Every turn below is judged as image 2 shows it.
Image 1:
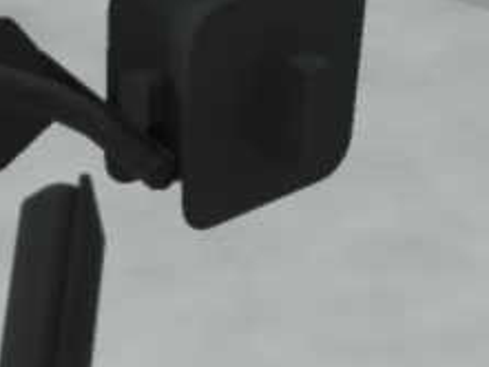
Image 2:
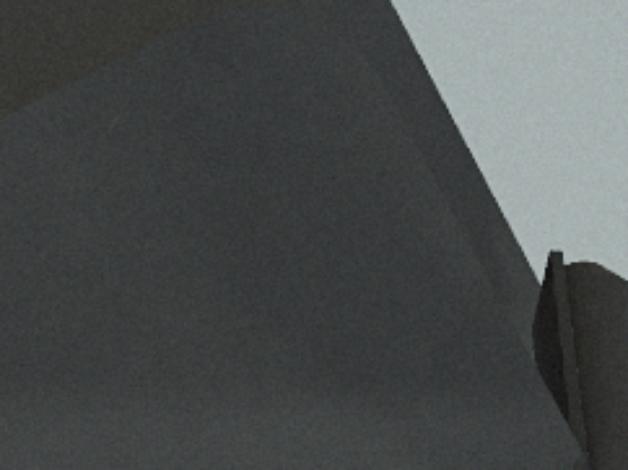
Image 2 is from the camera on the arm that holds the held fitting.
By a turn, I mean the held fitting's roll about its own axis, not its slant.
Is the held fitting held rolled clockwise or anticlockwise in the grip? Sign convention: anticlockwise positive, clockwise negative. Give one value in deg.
29
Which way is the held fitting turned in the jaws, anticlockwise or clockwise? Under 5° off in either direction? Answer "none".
Anticlockwise
